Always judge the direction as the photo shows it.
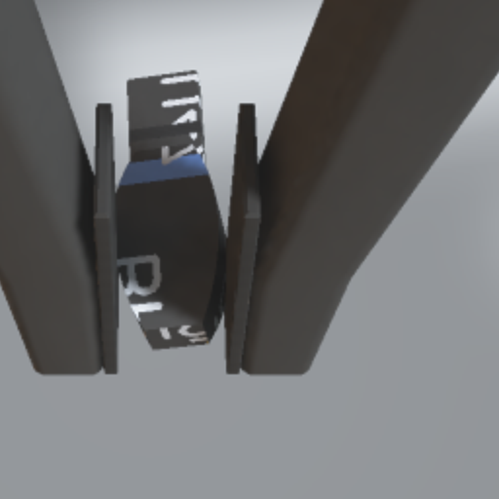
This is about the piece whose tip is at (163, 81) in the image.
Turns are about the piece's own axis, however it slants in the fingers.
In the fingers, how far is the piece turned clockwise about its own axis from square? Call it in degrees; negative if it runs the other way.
-10

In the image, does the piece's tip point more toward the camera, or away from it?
Away
